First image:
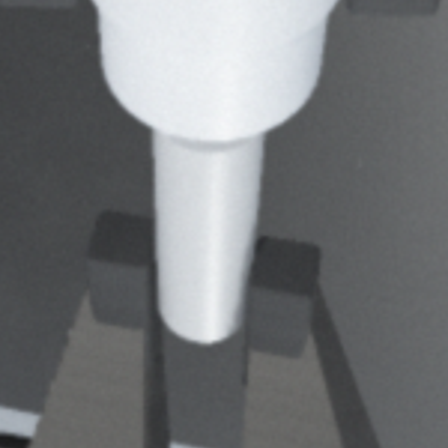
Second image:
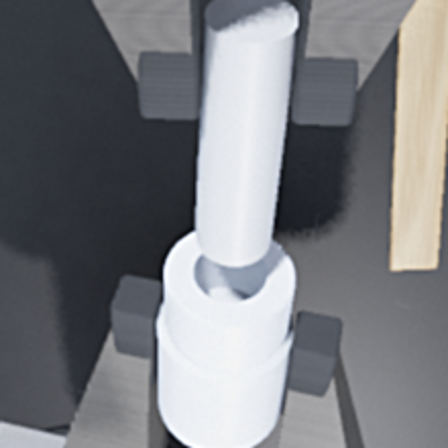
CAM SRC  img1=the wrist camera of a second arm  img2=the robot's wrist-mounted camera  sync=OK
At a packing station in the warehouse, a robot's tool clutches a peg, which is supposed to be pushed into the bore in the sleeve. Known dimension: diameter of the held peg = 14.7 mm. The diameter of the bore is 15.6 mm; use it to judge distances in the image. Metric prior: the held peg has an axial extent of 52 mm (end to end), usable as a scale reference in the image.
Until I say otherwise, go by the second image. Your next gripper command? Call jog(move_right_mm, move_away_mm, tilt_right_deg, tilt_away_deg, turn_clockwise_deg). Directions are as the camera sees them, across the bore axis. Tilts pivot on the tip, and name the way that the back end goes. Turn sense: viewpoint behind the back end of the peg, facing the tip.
jog(0.0, -0.2, 0, 0, 0)
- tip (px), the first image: (209, 107)
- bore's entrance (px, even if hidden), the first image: (211, 54)
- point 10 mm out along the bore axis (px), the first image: (209, 104)
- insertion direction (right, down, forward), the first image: [-0.04, -0.64, -0.77]
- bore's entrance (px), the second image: (230, 272)
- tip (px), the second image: (233, 237)
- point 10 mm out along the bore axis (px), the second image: (232, 240)
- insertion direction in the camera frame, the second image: [-0.03, 0.74, 0.67]
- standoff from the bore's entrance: 10.8 mm
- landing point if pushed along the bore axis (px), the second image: (230, 271)
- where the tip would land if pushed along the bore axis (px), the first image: (211, 53)
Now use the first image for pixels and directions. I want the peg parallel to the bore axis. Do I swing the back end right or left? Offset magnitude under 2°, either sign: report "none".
none
